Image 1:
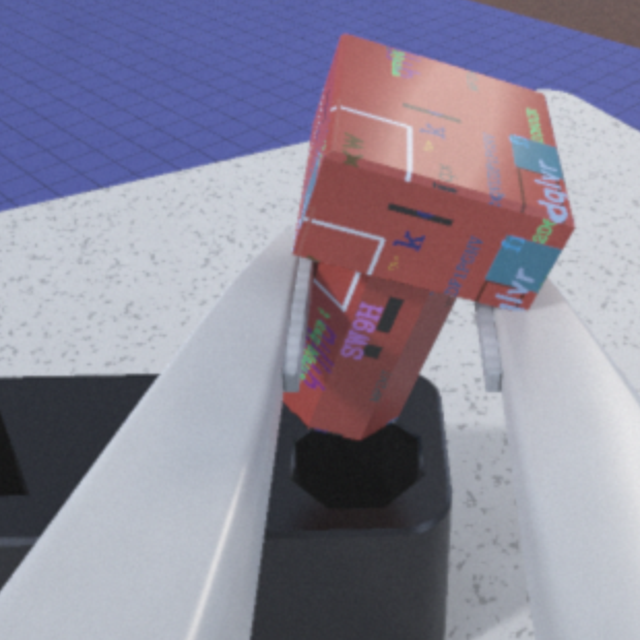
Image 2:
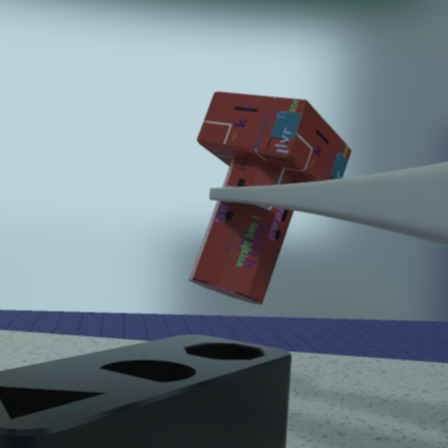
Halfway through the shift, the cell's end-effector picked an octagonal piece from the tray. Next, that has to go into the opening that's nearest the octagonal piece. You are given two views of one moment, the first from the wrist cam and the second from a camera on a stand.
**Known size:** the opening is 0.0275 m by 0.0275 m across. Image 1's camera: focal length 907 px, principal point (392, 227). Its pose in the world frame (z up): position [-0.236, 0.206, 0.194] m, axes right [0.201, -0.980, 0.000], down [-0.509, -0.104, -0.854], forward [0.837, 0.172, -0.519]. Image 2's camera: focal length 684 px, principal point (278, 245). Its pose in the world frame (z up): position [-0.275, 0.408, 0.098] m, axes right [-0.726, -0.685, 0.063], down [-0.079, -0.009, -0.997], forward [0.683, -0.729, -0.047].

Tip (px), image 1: (338, 384)
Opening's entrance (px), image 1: (357, 457)
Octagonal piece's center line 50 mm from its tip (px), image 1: (416, 198)
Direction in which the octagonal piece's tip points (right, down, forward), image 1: [-0.31, 0.75, 0.59]
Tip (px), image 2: (224, 292)
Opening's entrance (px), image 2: (225, 350)
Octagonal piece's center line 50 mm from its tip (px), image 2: (270, 162)
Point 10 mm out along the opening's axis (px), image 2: (227, 323)
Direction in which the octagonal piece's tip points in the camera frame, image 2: [-0.32, 0.93, -0.16]
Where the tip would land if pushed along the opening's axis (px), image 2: (221, 352)
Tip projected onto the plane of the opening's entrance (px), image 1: (341, 459)

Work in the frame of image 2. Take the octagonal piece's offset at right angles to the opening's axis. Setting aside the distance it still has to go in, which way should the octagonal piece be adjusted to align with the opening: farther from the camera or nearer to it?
Farther

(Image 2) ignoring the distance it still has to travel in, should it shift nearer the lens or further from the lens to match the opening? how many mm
further from the lens, 3.2 mm

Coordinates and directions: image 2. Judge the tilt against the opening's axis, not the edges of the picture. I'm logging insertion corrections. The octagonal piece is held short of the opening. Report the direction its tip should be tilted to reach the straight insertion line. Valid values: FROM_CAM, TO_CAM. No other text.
FROM_CAM

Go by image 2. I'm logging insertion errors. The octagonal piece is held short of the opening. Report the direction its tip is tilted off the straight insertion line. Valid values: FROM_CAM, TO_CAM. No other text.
TO_CAM

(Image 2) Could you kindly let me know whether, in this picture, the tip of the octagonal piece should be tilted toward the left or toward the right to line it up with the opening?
The tip should be tilted toward the right.

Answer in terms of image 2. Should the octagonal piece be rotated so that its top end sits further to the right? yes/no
no

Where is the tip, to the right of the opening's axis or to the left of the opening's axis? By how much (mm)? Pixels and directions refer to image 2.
Left, 1.4 mm

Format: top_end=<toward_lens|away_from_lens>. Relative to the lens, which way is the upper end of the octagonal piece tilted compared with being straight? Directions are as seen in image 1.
top_end=toward_lens
